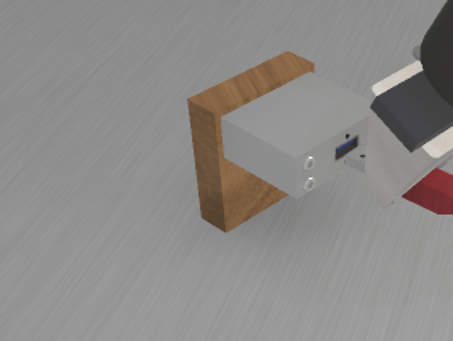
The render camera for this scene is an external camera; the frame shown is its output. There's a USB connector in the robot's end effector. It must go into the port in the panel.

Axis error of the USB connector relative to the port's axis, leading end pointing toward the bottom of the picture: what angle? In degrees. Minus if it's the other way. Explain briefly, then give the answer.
Leading end at (354, 152)
30 mm back along its center line: (418, 182)
If it were straight, that would be at (416, 184)
The difference has a component of 3.1 px toward the top of the picture
At about 2.76 px/mm, that's 3.1 / 2.76 = 1.1 mm
Its back end leans asin(1.1 / 30) = 2° that way, so its leading end points toward the bottom of the picture
Answer: 2
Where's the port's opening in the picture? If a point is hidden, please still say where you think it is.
(346, 148)
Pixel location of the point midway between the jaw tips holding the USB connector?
(395, 184)
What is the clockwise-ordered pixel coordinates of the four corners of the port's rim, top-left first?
(335, 149), (357, 135), (357, 147), (335, 160)
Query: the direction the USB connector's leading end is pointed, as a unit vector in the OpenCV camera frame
[-0.79, -0.43, 0.43]
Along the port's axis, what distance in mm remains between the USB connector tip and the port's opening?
4.1 mm
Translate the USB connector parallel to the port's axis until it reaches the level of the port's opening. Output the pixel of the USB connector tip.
(346, 148)
